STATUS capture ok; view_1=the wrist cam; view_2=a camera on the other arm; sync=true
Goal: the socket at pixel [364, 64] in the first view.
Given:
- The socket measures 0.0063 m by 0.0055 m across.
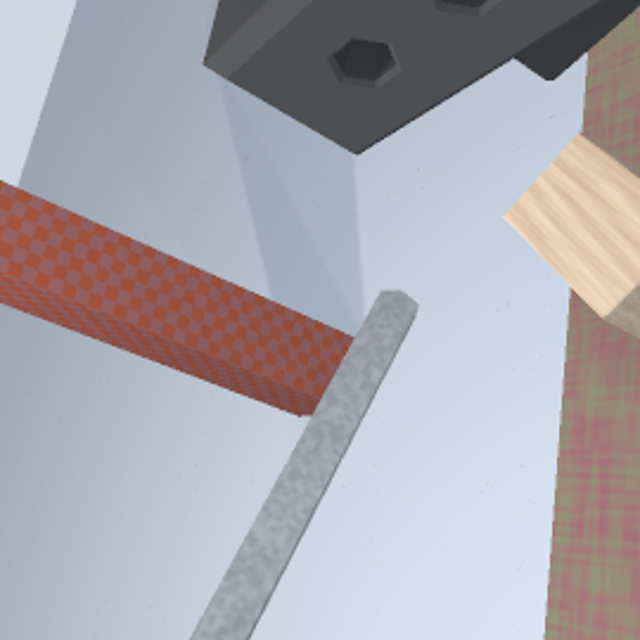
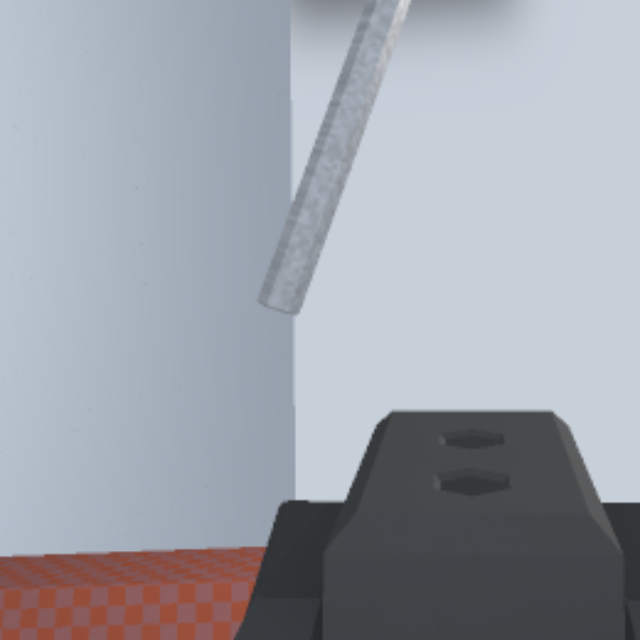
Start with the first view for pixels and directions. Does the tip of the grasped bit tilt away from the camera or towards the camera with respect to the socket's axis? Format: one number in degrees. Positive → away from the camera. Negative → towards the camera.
7

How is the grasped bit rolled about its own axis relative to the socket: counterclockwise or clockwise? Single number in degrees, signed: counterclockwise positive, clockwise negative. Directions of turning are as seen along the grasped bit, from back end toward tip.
-21

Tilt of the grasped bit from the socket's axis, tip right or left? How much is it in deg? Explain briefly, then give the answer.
Tip at (399, 301)
30 mm back along its center line: (291, 505)
If it were straight, that would be at (374, 544)
The difference has a component of 87.8 px left
At about 9.53 px/mm, that's 87.8 / 9.53 = 9.2 mm
Its back end leans asin(9.2 / 30) = 18° that way, so its tip points right
Answer: 18° right

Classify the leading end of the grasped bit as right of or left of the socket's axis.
Right

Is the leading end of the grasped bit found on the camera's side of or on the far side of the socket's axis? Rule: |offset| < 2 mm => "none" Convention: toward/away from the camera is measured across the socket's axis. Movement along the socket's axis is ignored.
Far side
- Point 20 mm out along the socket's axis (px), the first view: (341, 230)
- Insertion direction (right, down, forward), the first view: [0.22, -0.87, 0.44]
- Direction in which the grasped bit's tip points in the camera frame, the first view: [0.53, -0.73, 0.44]
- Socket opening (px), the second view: (471, 438)
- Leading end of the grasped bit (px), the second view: (277, 309)
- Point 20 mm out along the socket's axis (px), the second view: (470, 242)
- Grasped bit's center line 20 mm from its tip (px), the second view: (331, 160)
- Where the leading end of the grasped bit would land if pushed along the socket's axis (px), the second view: (275, 396)
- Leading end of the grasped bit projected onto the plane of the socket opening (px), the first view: (406, 229)
